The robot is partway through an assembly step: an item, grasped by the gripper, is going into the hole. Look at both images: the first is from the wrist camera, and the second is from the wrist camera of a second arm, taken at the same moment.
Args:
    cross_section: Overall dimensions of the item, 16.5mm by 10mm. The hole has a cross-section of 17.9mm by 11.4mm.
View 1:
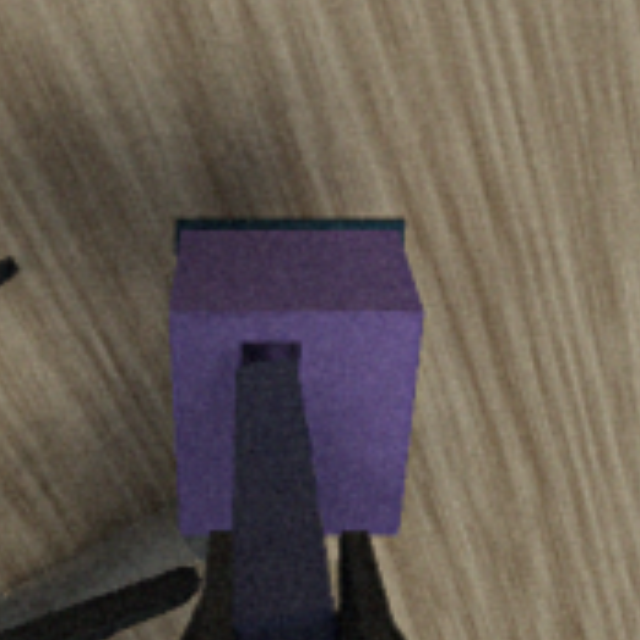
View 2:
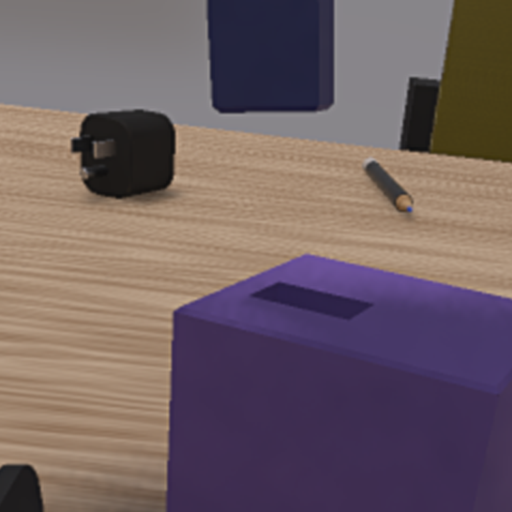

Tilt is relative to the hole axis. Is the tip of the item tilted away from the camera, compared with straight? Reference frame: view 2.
No

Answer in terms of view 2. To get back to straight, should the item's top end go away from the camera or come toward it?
Toward

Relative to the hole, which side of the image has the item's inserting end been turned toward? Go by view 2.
Right

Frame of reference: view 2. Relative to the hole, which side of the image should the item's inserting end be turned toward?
Left

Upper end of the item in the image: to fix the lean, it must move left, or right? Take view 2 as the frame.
right

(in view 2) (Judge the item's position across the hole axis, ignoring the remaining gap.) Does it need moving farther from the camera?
No.

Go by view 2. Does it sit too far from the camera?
Yes.

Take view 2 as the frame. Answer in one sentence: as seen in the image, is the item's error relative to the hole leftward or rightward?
Its error is leftward.

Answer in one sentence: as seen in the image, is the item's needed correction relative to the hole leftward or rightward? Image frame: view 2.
Its needed correction is rightward.
